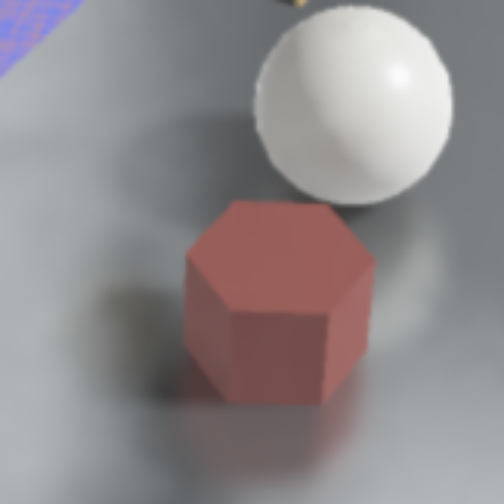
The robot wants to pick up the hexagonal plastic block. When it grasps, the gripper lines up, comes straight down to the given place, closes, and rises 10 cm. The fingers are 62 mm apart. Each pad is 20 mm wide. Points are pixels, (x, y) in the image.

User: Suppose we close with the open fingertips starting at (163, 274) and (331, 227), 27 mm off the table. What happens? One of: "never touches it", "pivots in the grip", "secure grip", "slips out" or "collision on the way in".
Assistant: secure grip
